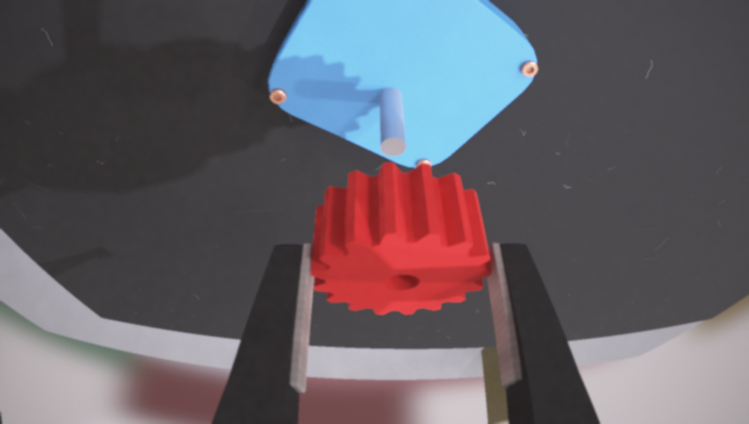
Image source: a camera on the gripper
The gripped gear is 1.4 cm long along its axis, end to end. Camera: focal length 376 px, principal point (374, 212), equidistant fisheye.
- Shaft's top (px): (393, 147)
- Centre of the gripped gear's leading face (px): (398, 218)
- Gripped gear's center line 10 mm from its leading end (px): (400, 261)
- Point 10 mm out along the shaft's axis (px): (394, 177)
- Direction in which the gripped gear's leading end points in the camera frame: [-0.01, -0.81, 0.59]
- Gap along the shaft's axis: 23.4 mm
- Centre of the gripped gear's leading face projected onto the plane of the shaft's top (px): (394, 140)
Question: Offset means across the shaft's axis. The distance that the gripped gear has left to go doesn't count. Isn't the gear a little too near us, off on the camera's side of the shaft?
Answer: Yes
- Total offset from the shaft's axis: 2.4 mm
